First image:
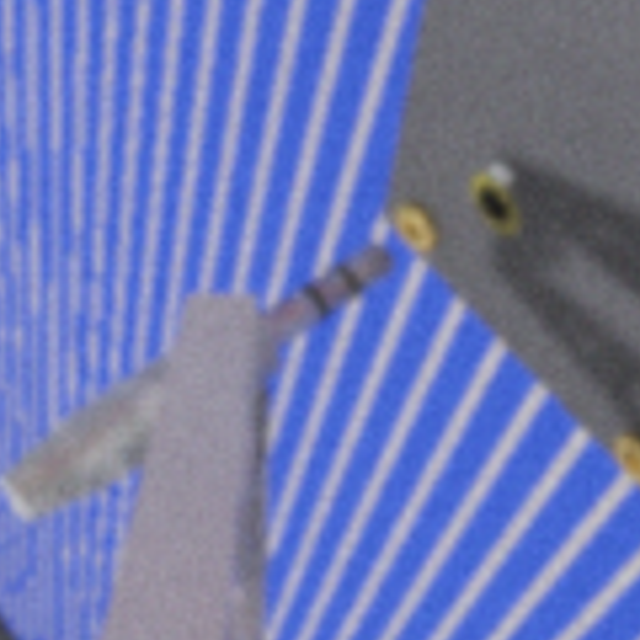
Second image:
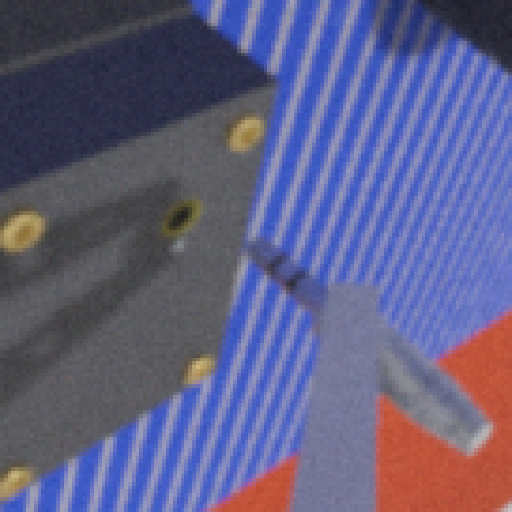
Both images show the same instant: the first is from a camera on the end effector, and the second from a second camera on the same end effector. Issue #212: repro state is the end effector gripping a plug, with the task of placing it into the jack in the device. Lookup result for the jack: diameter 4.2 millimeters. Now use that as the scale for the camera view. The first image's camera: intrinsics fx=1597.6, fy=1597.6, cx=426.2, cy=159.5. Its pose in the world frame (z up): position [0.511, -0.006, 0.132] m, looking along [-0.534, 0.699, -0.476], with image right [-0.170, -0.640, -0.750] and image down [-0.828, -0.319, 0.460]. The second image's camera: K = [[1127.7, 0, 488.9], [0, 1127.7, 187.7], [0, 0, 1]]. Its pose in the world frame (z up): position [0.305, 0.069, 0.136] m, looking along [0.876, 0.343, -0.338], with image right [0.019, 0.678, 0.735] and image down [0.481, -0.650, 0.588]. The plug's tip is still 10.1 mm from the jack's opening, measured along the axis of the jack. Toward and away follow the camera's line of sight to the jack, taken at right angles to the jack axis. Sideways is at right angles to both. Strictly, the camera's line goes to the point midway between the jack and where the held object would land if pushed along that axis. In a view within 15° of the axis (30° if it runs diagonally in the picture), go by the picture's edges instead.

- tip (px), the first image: (385, 254)
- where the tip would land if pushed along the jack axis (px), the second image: (200, 196)
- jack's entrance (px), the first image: (494, 204)
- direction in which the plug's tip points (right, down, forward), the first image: [0.76, -0.48, 0.45]
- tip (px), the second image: (253, 244)
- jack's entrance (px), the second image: (181, 217)
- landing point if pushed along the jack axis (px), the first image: (470, 200)

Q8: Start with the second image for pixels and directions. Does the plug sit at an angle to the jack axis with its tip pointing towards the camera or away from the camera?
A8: away
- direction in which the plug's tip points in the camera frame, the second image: [-0.75, -0.56, 0.36]
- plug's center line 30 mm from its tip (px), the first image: (96, 446)
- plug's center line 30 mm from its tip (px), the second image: (430, 397)
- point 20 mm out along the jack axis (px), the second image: (288, 317)

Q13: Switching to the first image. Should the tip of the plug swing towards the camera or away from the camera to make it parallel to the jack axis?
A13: away
